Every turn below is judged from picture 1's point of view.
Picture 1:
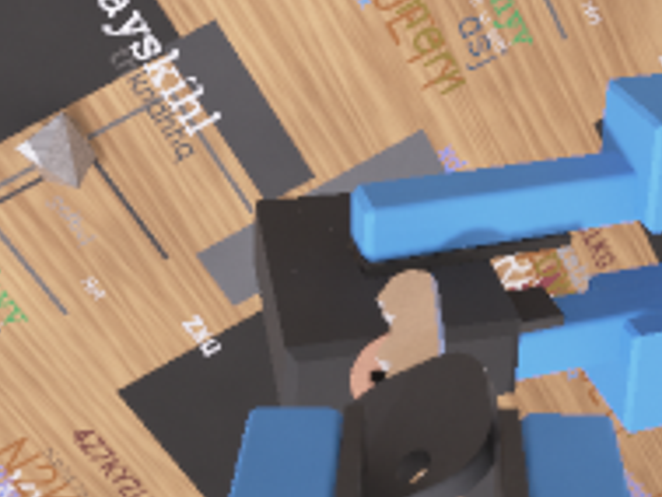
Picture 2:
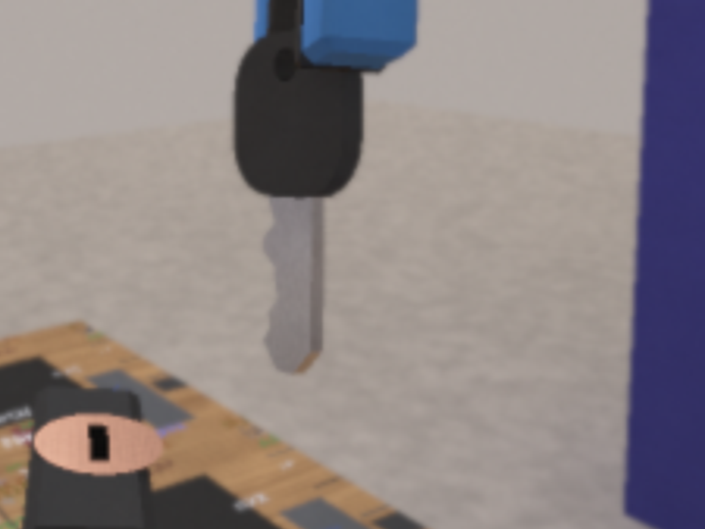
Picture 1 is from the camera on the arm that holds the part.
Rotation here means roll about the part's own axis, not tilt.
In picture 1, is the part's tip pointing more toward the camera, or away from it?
Away

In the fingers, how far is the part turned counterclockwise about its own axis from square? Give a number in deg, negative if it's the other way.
28

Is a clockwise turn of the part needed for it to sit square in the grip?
Yes
